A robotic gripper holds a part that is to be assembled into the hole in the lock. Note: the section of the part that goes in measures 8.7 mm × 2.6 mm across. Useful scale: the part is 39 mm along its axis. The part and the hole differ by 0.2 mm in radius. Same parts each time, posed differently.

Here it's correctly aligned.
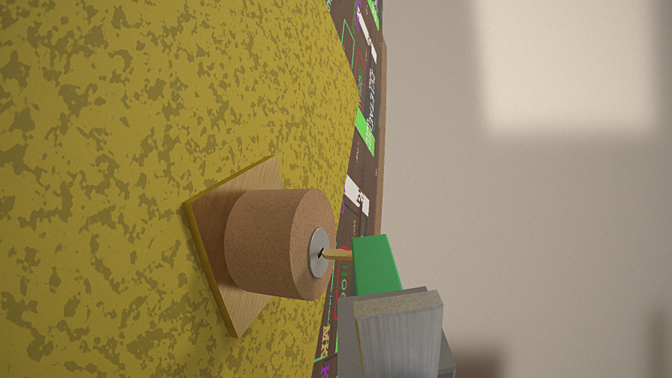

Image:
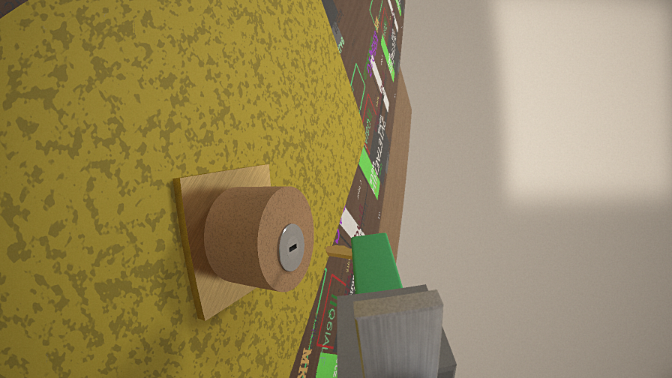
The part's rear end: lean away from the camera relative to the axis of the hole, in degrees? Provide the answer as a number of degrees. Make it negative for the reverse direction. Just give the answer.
-8
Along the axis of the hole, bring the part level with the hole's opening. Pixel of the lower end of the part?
(296, 246)
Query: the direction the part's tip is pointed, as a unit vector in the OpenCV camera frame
[-0.85, -0.02, 0.53]

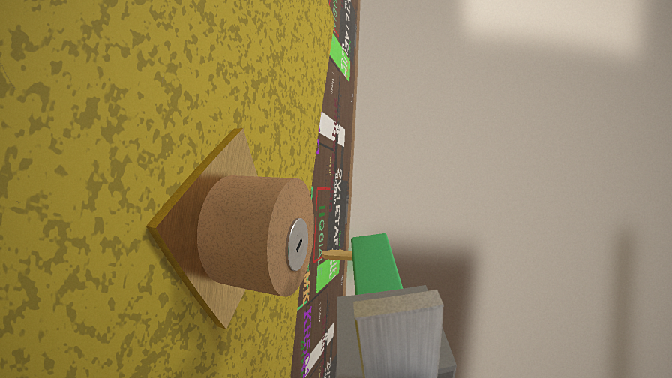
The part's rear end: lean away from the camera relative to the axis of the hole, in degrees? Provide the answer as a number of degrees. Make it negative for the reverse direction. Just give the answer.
-6
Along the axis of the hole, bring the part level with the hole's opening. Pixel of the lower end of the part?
(305, 251)
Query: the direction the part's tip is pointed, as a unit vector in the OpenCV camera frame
[-0.94, 0.02, 0.34]

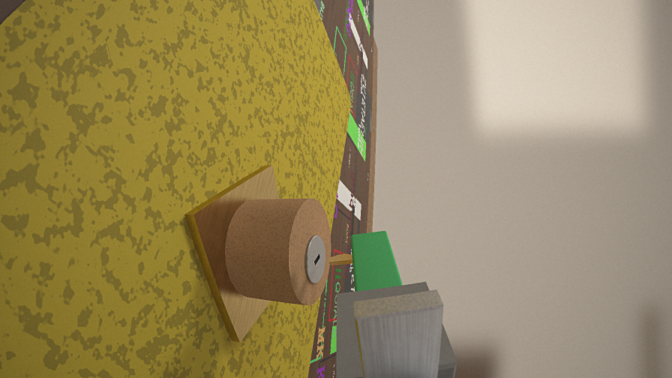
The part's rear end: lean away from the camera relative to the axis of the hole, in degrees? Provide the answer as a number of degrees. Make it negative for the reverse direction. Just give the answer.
-19
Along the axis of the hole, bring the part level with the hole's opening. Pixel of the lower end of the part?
(317, 259)
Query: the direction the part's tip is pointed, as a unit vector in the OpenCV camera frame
[-0.80, 0.21, 0.57]

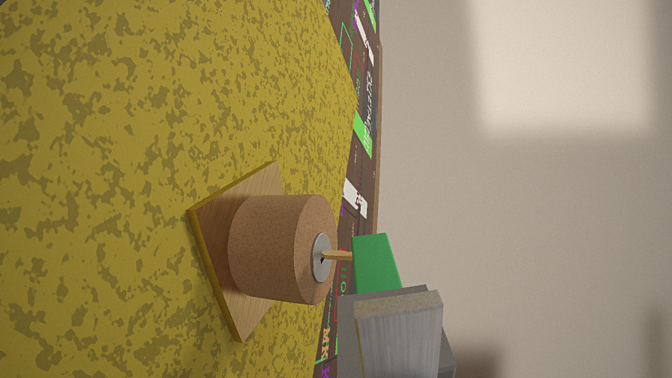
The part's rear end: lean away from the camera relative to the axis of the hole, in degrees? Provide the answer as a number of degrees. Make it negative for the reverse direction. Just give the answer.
0
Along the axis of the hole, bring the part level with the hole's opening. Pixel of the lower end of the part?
(321, 253)
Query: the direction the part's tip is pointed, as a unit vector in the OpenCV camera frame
[-0.94, 0.02, 0.34]

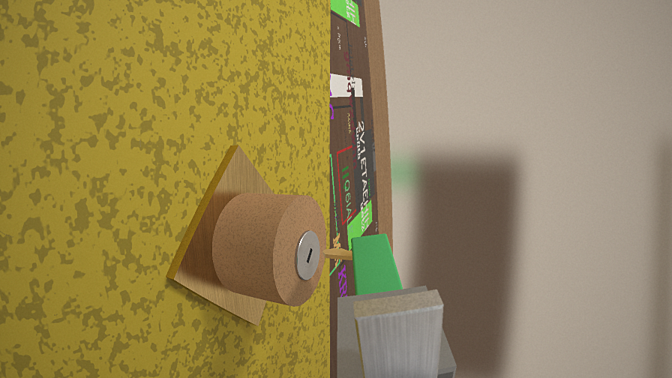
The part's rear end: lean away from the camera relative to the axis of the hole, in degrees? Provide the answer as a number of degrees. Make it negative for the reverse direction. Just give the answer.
-2
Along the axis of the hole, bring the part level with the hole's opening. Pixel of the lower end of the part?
(311, 250)
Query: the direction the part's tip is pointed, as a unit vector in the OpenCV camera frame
[-0.91, 0.01, 0.41]

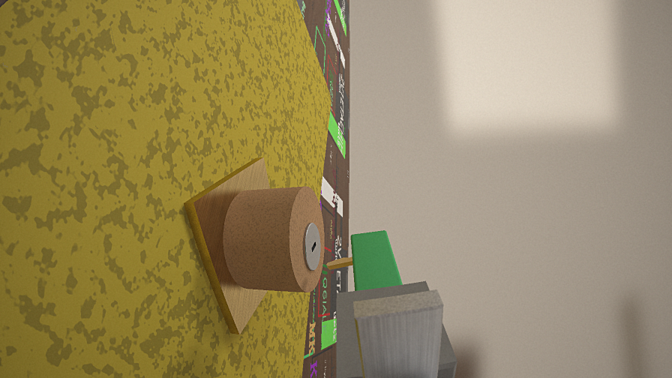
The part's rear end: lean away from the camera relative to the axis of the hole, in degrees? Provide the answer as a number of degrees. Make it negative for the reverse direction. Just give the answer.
-17
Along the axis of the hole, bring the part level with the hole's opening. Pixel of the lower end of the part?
(311, 265)
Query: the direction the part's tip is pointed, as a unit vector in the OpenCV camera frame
[-0.84, 0.29, 0.46]

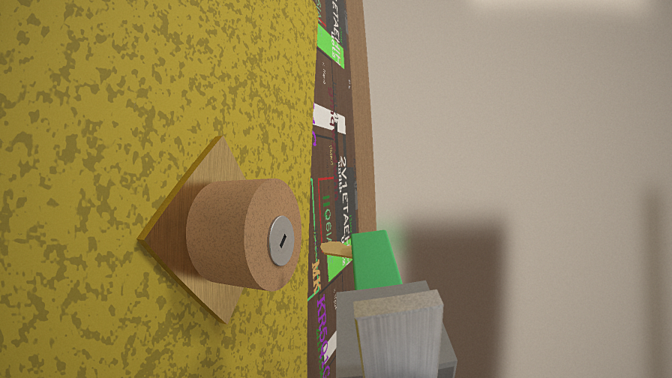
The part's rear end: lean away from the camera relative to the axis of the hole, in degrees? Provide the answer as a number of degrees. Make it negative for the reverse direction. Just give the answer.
+4
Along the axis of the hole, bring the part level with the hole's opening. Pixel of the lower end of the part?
(287, 244)
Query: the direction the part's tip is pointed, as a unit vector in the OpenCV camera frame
[-0.96, -0.09, 0.28]
